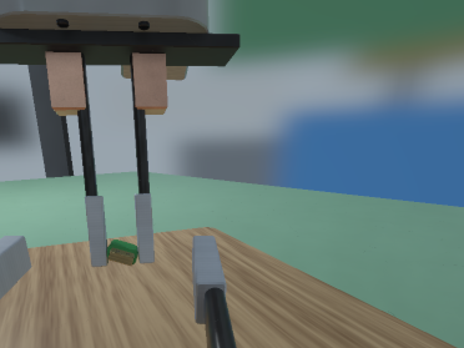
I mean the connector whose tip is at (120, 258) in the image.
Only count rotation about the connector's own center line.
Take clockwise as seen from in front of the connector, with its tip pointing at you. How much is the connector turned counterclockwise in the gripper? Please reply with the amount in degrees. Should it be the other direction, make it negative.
-20
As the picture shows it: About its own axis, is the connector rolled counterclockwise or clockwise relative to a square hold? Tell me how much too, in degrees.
clockwise, 20°
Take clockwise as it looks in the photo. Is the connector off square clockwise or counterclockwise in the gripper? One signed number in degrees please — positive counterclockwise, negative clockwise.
-20
